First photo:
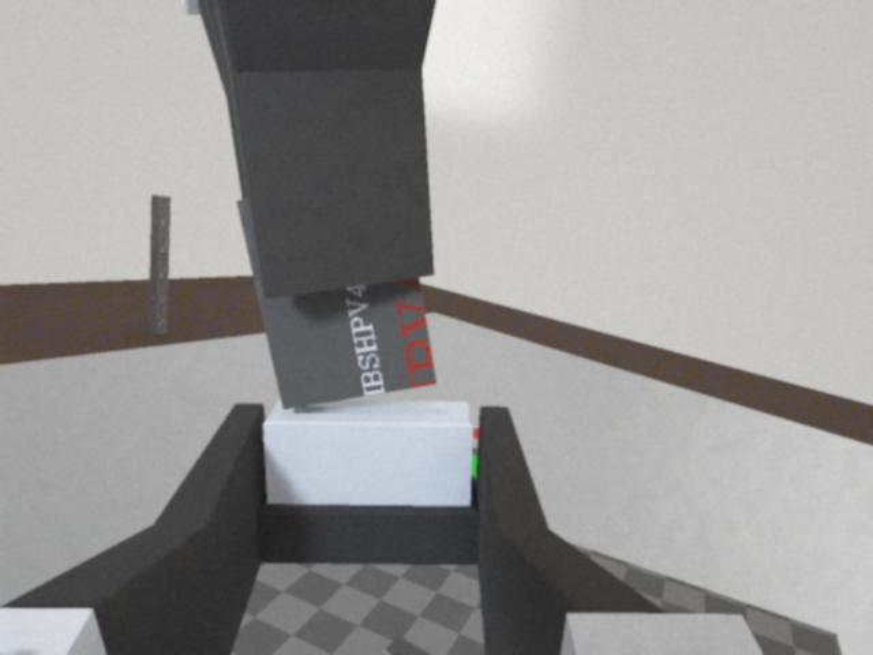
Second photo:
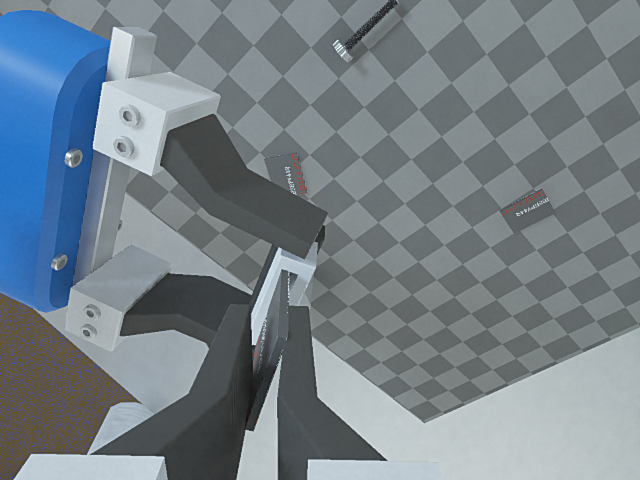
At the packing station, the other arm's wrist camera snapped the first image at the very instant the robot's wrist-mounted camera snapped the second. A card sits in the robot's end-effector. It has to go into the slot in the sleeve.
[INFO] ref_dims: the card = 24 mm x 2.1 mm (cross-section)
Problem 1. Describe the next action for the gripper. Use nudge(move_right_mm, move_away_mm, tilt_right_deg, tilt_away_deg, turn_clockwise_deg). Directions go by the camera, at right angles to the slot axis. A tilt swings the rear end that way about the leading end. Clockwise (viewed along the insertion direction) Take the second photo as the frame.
nudge(1.5, 1.8, -3, 10, 3)

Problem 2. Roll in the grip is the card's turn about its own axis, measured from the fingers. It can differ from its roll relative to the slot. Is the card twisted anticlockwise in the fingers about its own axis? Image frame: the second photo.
no
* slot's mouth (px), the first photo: (371, 410)
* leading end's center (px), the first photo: (360, 395)
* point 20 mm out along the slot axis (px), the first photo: (370, 287)
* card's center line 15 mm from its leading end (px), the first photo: (342, 301)
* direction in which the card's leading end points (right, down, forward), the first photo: [0.16, 0.96, 0.22]
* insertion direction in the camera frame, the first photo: [-0.02, 0.97, 0.24]
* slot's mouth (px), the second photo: (278, 307)
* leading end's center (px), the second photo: (272, 308)
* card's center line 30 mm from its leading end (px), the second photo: (265, 379)
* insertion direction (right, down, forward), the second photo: [0.03, -0.48, 0.88]
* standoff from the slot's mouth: 3.3 mm
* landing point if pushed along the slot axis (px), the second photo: (273, 301)
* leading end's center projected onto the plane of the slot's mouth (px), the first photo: (360, 414)

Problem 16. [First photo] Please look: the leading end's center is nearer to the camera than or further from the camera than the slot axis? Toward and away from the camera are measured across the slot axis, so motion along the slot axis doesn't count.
nearer

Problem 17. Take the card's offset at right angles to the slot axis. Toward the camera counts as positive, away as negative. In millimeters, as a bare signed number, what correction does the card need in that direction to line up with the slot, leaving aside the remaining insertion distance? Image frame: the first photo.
-1.6

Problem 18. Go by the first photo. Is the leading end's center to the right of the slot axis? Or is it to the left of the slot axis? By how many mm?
left, 1.6 mm

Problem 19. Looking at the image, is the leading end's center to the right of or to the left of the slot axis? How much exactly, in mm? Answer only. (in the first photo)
left, 1.6 mm

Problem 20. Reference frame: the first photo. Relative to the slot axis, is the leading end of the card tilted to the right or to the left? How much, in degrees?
right, 9.7°

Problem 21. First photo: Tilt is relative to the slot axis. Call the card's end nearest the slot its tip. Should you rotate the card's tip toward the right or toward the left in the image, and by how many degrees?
Toward the left, 9.7°
